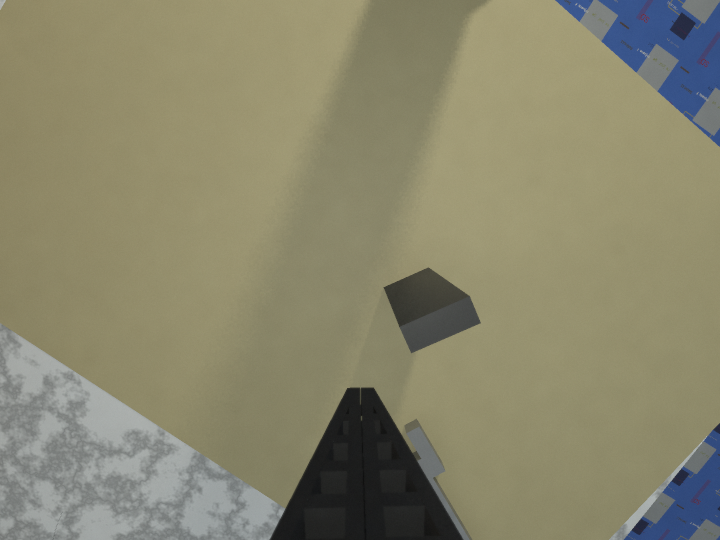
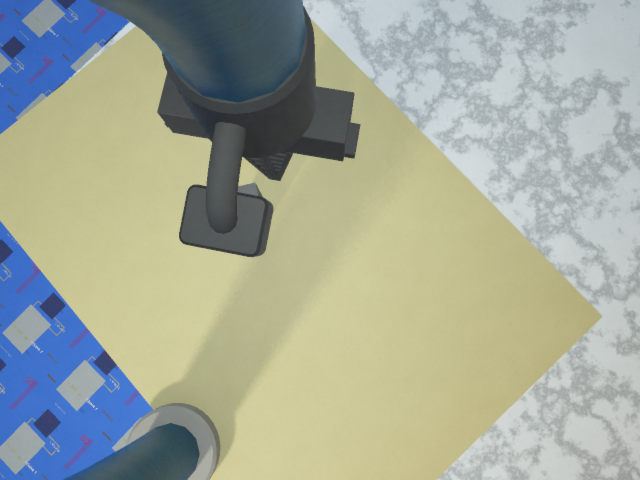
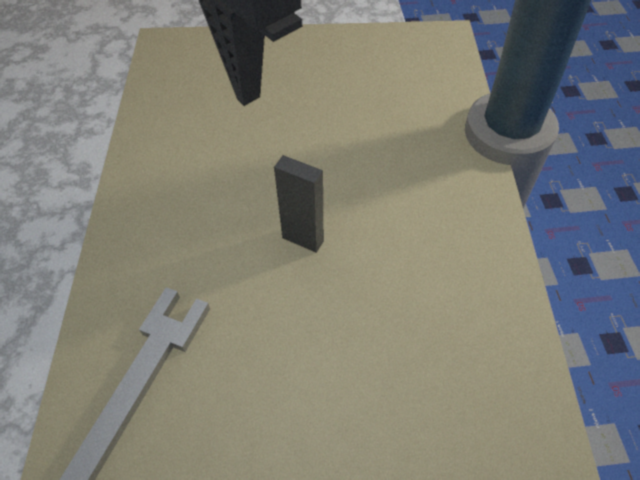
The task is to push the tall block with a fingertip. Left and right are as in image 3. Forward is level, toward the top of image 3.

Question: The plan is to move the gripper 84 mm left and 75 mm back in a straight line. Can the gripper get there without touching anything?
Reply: Yes
